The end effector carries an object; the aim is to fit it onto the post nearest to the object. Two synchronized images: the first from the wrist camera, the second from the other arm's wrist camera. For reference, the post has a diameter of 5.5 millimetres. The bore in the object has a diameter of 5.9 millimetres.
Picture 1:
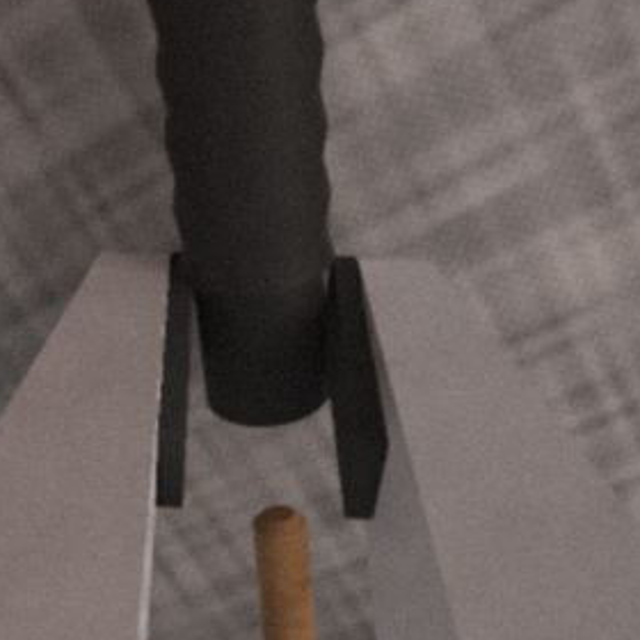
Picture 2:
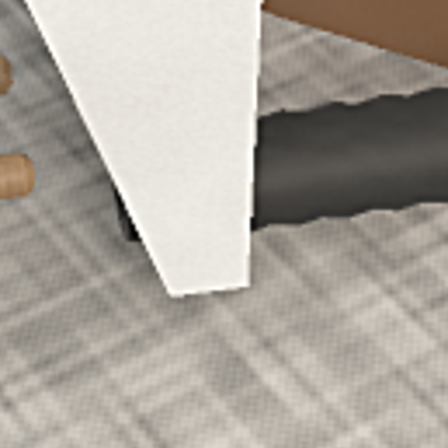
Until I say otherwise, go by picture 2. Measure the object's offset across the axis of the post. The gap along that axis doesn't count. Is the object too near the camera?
No

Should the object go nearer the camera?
Yes

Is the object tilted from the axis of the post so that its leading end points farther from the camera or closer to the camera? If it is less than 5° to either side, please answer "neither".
neither

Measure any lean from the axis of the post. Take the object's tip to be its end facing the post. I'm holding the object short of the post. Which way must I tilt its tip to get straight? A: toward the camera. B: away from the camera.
A

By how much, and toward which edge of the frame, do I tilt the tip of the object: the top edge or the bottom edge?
1.6° toward the top edge

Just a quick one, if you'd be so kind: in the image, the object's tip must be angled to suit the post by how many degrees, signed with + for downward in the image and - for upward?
-1.6°
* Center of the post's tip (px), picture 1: [278, 513]
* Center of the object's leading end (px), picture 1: [267, 396]
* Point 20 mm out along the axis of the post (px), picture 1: [263, 337]
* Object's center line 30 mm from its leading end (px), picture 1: [242, 106]
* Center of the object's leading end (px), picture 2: [119, 192]
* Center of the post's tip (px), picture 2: [33, 173]
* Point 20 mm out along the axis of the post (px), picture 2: [195, 154]
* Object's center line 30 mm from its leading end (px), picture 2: [356, 157]
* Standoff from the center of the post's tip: 10.8 mm
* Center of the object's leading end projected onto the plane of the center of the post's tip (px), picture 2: [33, 203]
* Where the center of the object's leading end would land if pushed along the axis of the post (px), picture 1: [274, 485]
